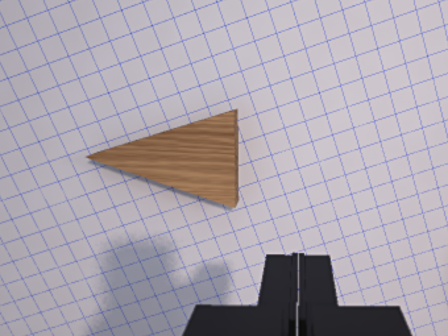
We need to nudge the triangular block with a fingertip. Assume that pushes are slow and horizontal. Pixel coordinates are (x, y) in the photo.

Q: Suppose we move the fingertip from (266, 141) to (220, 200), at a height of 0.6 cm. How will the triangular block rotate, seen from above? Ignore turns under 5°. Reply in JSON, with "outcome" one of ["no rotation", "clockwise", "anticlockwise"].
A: {"outcome": "clockwise"}
